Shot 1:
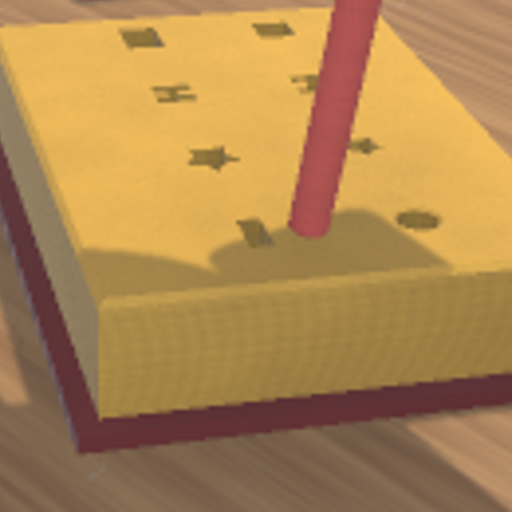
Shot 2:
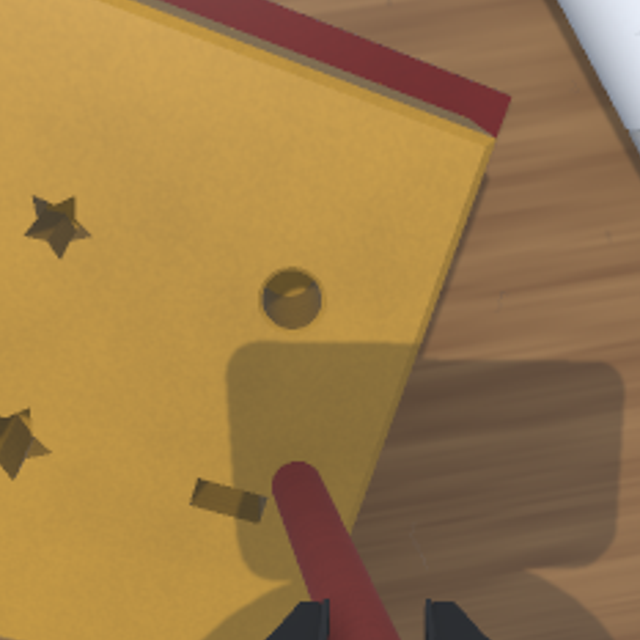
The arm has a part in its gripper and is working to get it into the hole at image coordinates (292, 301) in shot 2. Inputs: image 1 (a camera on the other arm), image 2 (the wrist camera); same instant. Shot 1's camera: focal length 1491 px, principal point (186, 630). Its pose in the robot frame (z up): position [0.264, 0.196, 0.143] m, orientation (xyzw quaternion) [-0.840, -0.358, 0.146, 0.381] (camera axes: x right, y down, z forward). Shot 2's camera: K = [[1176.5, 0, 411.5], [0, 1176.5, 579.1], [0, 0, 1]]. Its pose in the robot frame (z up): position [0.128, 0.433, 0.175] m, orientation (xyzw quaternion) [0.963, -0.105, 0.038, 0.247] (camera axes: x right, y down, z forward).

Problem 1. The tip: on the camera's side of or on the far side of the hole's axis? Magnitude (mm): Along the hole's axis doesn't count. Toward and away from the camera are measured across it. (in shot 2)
far side, 24 mm

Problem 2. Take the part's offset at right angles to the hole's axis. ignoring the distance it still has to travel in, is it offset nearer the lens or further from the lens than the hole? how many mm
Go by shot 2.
further from the lens, 24 mm

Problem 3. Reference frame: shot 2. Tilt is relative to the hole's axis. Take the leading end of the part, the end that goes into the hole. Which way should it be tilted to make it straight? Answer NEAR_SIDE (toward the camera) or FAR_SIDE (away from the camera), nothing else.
NEAR_SIDE

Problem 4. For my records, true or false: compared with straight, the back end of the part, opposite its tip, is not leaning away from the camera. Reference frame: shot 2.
True

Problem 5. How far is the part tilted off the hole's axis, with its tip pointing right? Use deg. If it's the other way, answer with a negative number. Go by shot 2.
-6

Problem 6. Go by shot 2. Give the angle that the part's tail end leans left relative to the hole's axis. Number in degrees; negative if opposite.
-6
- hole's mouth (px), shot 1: (418, 218)
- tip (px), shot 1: (308, 228)
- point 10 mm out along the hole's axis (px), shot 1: (425, 162)
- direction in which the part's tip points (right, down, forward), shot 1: [-0.14, 0.70, 0.70]
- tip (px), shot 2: (296, 484)
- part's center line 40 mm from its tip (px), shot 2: (349, 610)
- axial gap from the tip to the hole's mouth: 4 mm
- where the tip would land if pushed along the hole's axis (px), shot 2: (295, 473)
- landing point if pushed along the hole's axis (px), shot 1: (306, 250)

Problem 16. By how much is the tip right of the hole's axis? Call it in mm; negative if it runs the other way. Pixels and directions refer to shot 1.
-18

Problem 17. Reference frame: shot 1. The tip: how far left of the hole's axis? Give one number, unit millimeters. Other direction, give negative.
18
